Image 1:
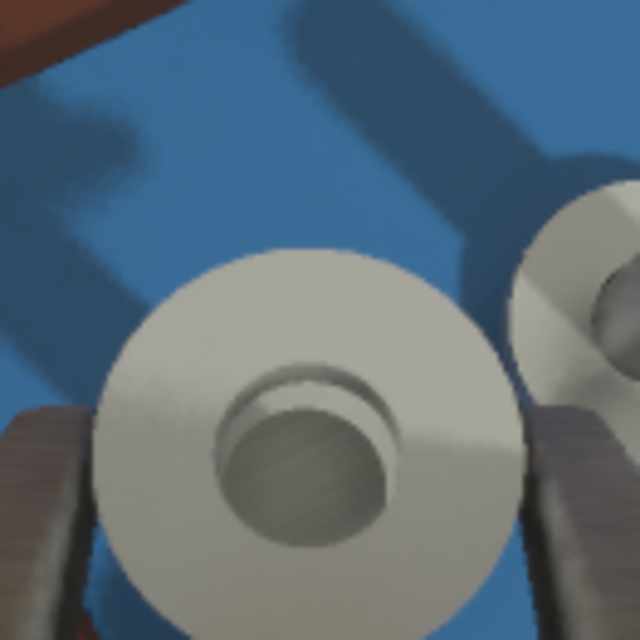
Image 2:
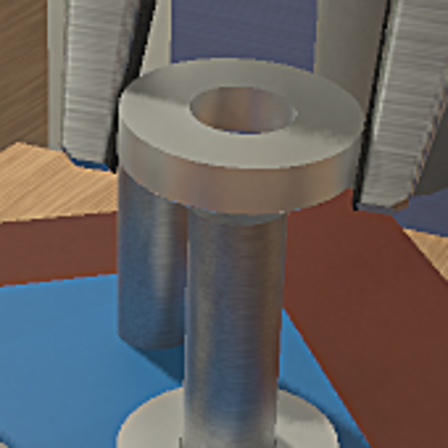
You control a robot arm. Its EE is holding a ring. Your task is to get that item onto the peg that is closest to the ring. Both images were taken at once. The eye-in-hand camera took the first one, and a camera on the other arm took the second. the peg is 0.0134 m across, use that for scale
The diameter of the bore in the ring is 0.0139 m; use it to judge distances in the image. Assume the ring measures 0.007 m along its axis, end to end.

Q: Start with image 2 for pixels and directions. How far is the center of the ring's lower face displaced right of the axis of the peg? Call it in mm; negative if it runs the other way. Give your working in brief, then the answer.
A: Lower end at x=239, y=154, peg at x=238, y=203
Gap along the axis ≈ 7.6 mm
Pushed straight on, it lands at x=237, y=206
Its miss has a component of 1.0 px left
Scale that way ≈ 7.45 px/mm
Offset = 1.0 / 7.45 = 0.1 mm
Final answer: -0.1
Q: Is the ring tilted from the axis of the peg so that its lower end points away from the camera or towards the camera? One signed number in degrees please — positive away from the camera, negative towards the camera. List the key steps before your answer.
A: Lower end at x=239, y=154
10 mm back along its center line: x=244, y=86
If it were straight, that would be at x=242, y=84
The difference has a component of 2.1 px towards the camera
At about 2.8 px/mm, that's 2.1 / 2.8 = 0.8 mm
Its top leans asin(0.8 / 10) = 5° that way, so its lower end points away from the camera
Final answer: 5
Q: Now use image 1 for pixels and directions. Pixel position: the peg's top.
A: x=304, y=488
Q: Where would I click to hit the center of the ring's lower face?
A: x=308, y=469
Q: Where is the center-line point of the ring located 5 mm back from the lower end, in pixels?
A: x=308, y=458
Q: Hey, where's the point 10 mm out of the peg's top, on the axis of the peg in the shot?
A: x=310, y=478
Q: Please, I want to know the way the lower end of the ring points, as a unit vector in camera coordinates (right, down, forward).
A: [0.00, 0.43, 0.90]
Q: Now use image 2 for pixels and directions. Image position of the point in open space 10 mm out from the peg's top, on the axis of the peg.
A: x=241, y=135
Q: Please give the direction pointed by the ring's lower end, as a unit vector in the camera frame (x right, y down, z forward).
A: [-0.12, 0.89, 0.44]
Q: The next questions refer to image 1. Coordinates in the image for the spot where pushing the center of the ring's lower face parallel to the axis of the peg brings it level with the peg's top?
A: x=304, y=477
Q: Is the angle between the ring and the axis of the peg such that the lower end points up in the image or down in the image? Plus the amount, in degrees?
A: down, 4°
